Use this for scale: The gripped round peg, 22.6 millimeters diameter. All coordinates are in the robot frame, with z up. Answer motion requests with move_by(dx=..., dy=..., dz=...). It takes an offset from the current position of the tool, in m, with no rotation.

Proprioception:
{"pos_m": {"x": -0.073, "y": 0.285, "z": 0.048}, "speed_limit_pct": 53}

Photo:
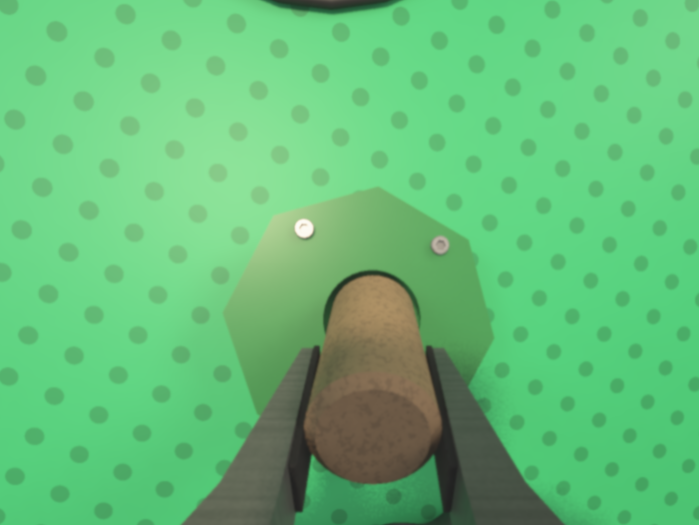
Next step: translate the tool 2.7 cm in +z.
move_by(dx=0.000, dy=0.000, dz=0.027)
